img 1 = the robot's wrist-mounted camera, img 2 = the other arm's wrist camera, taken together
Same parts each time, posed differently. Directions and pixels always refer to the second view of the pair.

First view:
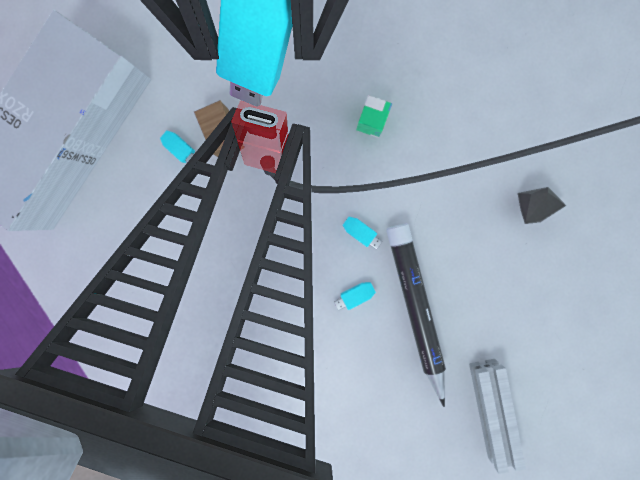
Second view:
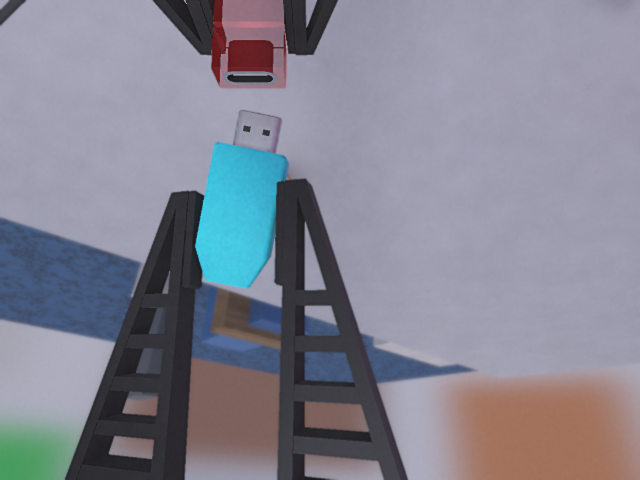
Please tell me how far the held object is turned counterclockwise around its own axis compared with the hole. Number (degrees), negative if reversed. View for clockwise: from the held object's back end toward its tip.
-0.7

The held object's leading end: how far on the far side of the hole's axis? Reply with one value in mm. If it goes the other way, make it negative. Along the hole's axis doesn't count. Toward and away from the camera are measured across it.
-1.4

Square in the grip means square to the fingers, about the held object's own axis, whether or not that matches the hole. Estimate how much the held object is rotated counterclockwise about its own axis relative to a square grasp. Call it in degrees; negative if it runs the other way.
-15.7

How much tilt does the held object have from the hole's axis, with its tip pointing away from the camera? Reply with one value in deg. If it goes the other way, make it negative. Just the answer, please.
-14.0
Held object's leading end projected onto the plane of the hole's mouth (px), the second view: (261, 75)

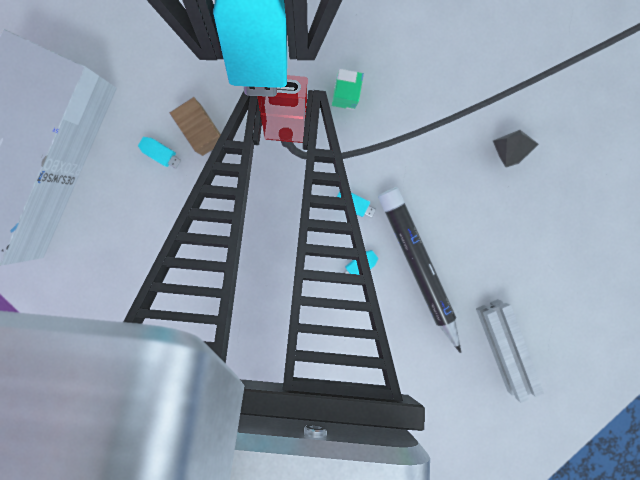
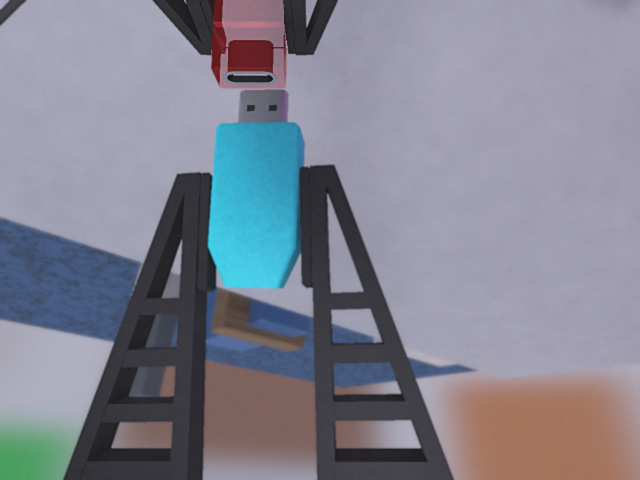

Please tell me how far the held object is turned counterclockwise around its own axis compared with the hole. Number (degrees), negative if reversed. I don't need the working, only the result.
+5.0

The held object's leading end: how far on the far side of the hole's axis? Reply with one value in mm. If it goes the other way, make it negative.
-9.5

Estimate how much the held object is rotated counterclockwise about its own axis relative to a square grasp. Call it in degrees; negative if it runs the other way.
+0.1

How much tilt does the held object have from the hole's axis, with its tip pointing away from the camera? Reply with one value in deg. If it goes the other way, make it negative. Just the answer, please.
-0.5
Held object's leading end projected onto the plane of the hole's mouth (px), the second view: (265, 49)
